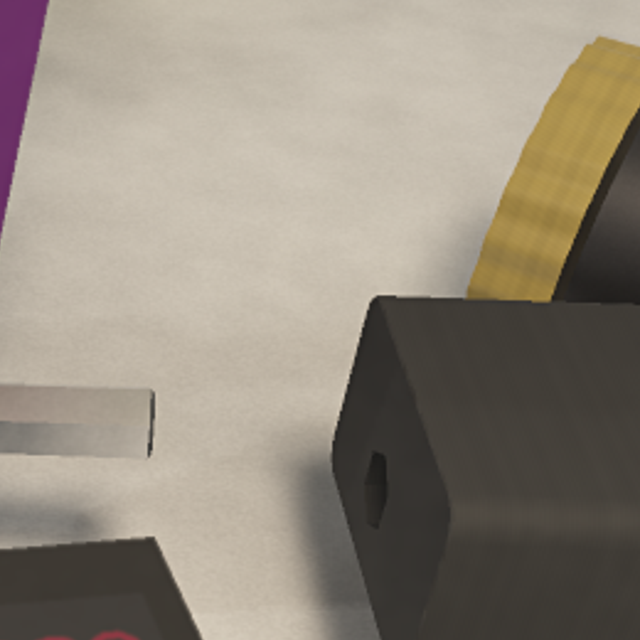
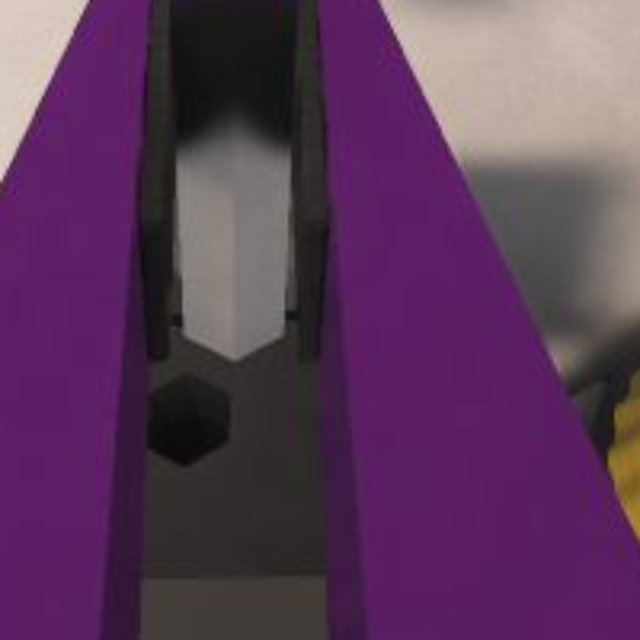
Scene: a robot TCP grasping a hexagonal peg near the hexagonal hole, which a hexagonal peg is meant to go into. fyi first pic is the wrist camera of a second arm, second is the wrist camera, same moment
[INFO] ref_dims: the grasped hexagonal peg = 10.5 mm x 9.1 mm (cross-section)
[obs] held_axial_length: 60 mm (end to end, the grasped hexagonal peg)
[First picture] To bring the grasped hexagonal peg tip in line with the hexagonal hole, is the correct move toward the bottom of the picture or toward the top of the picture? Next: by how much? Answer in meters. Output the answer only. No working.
down, 0.0076 m
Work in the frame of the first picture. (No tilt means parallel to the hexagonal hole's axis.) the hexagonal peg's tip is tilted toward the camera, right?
yes
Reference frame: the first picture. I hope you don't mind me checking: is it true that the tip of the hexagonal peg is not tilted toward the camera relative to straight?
No
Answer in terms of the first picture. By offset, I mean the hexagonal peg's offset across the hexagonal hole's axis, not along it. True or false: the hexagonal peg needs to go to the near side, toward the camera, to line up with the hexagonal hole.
True
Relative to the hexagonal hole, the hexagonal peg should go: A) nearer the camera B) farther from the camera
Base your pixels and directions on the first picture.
A
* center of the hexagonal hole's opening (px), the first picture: (375, 489)
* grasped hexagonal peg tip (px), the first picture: (152, 422)
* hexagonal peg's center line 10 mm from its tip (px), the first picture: (76, 420)
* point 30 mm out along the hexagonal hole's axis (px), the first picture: (144, 480)
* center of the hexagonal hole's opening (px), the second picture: (185, 418)
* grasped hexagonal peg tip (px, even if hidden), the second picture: (233, 314)
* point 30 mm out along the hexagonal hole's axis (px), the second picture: (147, 277)
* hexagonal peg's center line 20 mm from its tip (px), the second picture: (233, 179)
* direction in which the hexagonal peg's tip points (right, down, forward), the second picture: [0.00, 0.73, 0.68]
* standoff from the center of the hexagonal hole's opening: 0.0286 m
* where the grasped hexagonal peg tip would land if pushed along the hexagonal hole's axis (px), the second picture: (259, 447)
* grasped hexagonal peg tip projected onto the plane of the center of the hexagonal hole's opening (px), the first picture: (370, 431)
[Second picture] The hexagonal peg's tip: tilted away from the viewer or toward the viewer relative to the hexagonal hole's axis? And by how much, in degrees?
toward, 3 degrees
